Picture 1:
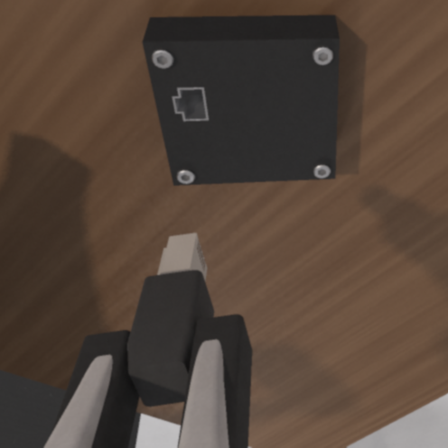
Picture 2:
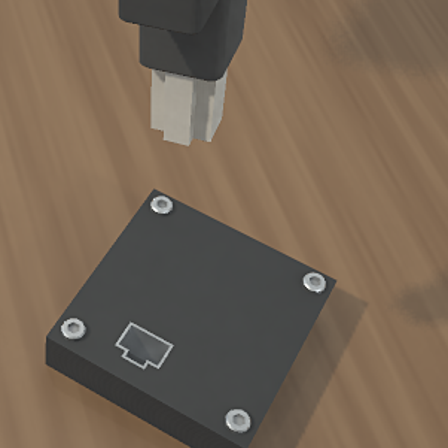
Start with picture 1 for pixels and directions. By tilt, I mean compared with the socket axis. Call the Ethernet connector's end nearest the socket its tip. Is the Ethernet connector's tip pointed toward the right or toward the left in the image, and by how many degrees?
Toward the right, 2°
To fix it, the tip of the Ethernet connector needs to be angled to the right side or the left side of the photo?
It needs to be angled to the left side.
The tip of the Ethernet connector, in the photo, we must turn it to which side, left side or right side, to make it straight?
left
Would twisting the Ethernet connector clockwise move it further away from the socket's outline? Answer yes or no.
No
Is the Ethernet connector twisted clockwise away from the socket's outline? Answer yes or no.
No
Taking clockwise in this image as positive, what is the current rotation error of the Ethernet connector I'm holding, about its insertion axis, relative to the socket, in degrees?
-7°
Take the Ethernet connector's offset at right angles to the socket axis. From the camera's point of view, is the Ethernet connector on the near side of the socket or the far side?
The near side.
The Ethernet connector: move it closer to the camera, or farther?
Farther
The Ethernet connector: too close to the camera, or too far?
Too close
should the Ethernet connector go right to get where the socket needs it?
no
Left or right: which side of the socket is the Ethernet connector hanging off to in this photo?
right
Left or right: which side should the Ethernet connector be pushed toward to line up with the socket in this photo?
left
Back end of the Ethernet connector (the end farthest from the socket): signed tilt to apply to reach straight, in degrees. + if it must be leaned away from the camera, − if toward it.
8°
